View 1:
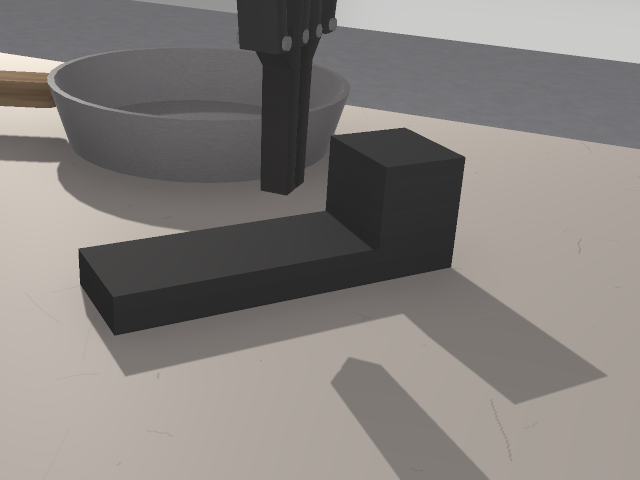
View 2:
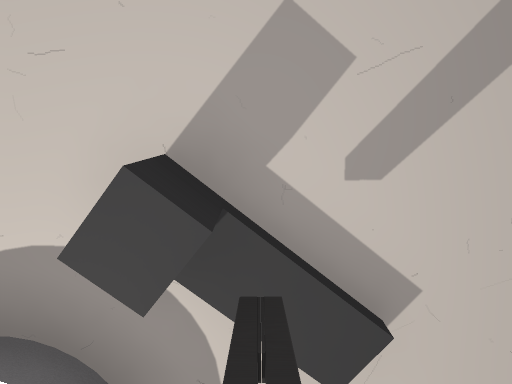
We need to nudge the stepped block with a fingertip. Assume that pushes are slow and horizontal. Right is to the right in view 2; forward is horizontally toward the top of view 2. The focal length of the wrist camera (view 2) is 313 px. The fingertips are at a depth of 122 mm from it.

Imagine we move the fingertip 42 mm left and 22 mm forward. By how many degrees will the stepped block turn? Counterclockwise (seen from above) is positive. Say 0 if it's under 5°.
0
